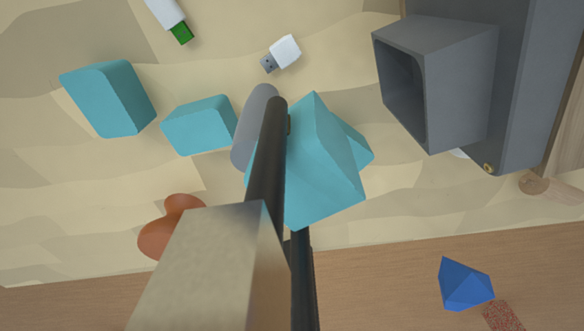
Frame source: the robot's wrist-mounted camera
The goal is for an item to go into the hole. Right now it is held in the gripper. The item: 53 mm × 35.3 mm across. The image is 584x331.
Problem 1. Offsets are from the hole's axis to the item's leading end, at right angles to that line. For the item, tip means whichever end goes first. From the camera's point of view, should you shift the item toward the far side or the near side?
The far side
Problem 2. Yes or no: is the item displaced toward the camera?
Yes
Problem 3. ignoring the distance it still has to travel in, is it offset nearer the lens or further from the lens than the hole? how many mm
nearer the lens, 22.1 mm
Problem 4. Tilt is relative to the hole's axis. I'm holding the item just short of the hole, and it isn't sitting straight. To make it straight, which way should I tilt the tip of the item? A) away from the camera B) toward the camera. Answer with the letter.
A
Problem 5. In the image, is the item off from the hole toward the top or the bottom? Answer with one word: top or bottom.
bottom
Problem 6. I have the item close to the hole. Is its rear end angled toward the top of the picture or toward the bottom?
Bottom
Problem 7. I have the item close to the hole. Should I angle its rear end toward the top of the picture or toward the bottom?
Top
